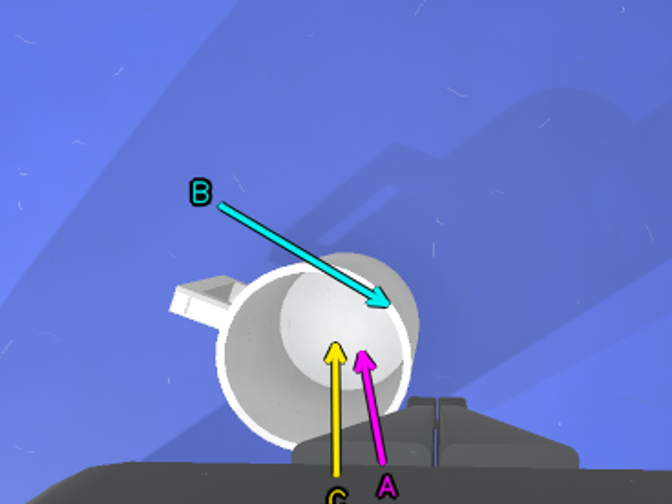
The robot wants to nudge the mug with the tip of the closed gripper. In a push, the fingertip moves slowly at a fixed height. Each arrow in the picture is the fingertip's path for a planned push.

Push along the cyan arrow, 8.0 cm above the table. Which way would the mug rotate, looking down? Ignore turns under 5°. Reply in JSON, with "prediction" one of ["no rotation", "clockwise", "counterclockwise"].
{"prediction": "clockwise"}
